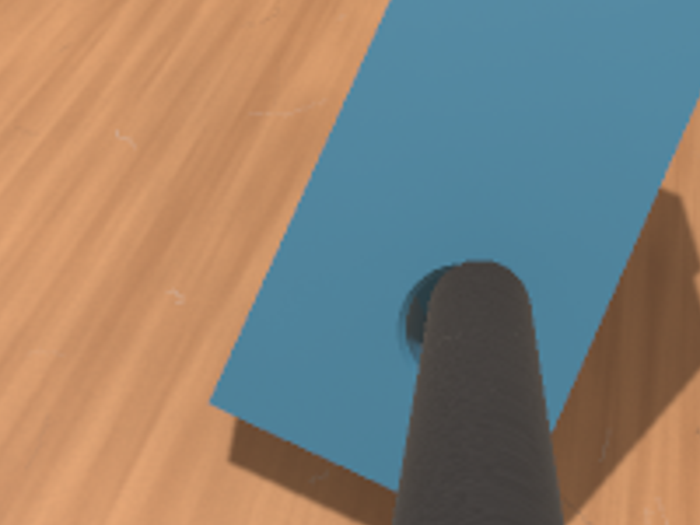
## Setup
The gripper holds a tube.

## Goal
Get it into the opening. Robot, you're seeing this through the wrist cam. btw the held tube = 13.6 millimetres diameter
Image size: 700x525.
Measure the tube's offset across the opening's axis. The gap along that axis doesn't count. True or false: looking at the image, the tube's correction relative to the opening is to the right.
False
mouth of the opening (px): [463, 330]
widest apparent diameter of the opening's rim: 118 px
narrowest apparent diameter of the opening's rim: 115 px
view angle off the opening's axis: 17°
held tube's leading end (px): [480, 312]
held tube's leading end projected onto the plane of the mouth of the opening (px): [480, 305]
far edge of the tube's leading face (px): [478, 364]
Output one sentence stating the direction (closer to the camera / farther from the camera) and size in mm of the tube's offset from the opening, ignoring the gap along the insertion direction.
The tube is 3 mm closer to the camera.
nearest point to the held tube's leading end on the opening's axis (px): [462, 338]
